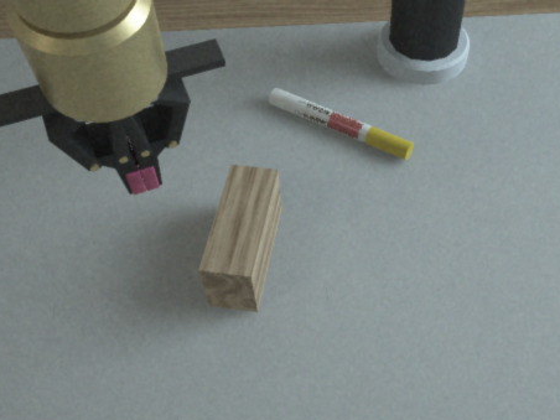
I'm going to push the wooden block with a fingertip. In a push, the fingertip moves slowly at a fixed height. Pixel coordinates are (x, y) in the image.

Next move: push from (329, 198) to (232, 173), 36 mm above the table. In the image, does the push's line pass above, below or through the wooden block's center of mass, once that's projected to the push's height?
Above it

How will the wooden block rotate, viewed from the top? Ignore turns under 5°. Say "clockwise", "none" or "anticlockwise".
anticlockwise
